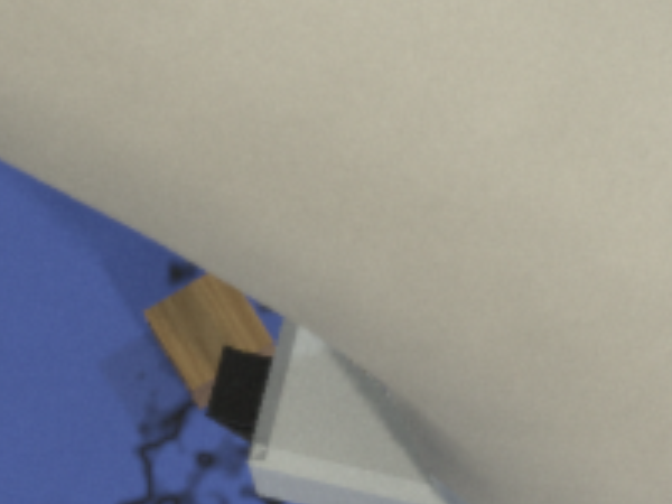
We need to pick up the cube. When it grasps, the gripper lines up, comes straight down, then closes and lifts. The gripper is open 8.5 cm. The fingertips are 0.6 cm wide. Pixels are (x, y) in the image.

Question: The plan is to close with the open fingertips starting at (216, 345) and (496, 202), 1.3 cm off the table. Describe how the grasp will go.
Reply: A finger hits the cube on the way in.
